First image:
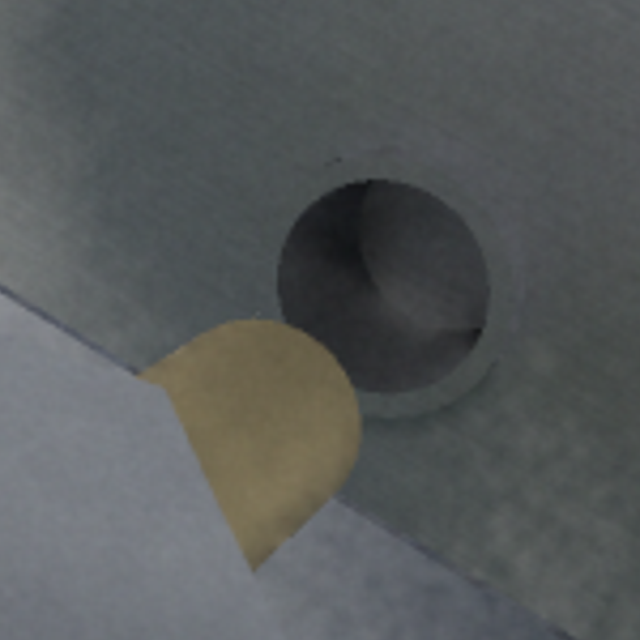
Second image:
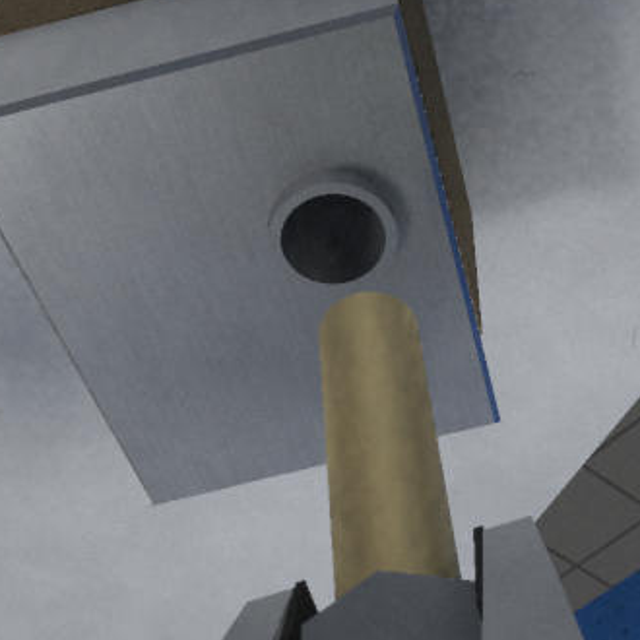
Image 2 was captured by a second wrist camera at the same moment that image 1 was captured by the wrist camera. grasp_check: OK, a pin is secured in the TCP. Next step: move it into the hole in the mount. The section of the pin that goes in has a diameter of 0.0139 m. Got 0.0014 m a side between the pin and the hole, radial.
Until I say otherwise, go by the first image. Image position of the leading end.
(259, 420)

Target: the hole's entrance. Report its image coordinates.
(381, 287)

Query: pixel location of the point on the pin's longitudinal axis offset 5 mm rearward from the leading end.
(236, 439)

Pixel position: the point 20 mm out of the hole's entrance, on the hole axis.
(307, 341)

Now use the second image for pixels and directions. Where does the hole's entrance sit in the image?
(333, 240)

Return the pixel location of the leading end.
(368, 332)

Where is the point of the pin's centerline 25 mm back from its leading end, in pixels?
(383, 454)

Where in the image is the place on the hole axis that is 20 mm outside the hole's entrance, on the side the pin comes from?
(339, 314)

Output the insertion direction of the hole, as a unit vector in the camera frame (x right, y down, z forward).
[-0.13, -0.65, 0.75]

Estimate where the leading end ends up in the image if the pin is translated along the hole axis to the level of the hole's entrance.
(356, 230)

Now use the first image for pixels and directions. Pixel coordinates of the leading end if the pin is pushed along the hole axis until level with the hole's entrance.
(366, 336)

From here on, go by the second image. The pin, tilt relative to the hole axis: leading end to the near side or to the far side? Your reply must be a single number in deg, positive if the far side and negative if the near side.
0

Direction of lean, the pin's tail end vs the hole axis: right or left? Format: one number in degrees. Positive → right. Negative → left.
0

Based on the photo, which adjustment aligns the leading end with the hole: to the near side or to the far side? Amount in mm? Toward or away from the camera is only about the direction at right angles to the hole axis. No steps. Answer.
2 mm to the far side

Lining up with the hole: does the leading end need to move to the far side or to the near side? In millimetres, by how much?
2 mm to the far side

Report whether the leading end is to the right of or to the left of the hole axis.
Right

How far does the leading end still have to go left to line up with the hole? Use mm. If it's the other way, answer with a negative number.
4
